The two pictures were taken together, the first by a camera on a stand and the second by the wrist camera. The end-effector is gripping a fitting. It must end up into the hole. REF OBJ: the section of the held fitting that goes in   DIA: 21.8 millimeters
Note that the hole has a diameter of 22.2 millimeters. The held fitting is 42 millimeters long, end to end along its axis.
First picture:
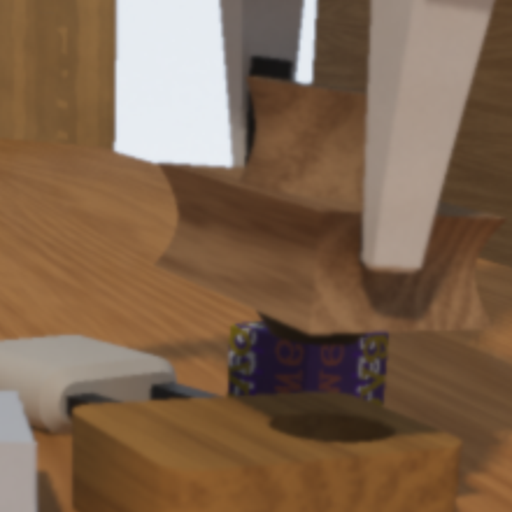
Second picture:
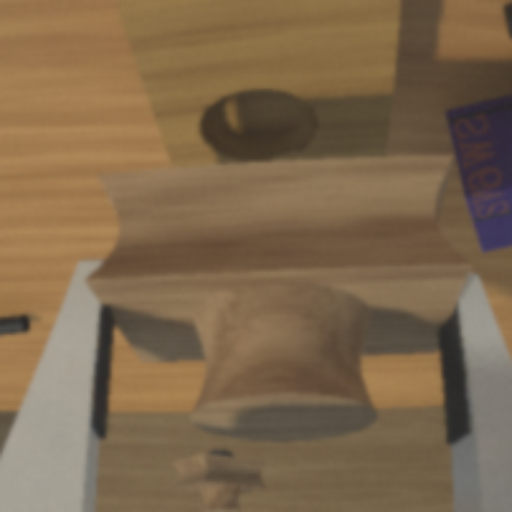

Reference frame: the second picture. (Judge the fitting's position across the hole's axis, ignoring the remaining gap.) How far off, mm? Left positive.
-3.0 mm
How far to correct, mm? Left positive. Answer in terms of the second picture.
3.0 mm
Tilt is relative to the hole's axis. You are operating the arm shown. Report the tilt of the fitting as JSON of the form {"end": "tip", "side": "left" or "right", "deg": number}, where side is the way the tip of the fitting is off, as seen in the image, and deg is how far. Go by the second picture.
{"end": "tip", "side": "right", "deg": 2}
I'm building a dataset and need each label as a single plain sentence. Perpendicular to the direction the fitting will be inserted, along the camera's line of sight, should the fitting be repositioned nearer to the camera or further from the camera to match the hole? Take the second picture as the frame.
It should be repositioned further from the camera.
